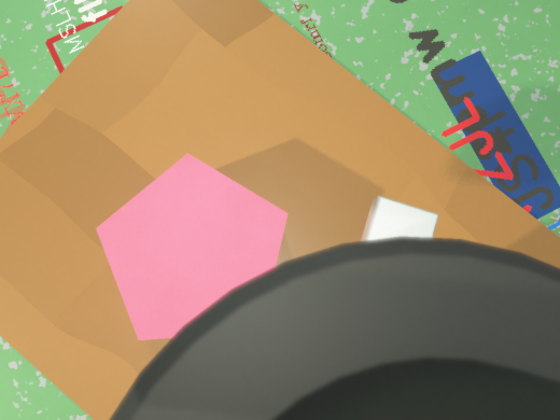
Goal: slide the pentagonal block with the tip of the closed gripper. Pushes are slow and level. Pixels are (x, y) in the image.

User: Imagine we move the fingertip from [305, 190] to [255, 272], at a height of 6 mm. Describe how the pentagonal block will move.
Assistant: It slides, and turns clockwise by about 30° (seen from above).
